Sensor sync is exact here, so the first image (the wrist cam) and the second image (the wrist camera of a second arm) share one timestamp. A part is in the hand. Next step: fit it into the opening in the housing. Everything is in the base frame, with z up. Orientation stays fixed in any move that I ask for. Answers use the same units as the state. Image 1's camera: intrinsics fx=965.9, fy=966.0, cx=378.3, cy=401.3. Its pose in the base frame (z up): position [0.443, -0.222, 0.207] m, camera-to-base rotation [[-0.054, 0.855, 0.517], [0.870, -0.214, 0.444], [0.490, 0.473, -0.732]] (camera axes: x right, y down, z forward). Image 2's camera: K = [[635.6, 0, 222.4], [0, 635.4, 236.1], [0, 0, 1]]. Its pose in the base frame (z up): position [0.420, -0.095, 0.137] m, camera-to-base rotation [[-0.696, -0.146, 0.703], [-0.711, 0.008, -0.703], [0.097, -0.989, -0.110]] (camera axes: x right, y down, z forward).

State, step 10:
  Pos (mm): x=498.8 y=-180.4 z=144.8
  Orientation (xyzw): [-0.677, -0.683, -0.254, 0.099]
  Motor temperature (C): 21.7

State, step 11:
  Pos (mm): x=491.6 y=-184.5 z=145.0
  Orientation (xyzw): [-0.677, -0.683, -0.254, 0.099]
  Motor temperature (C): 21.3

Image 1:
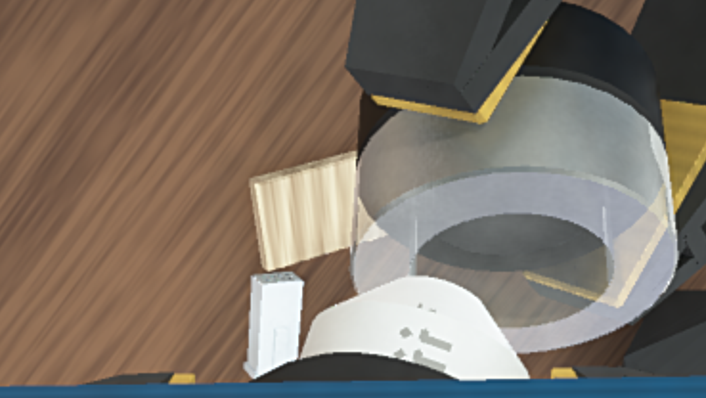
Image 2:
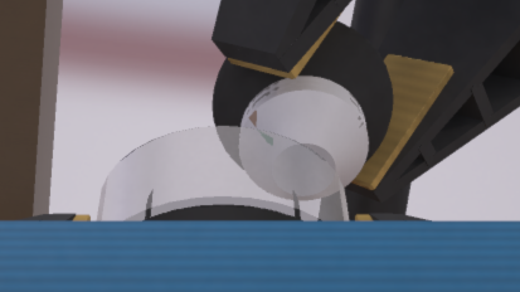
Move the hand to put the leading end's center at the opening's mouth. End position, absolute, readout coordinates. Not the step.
x=494.1 y=-170.1 z=137.7

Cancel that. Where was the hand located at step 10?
x=498.8 y=-180.4 z=144.8
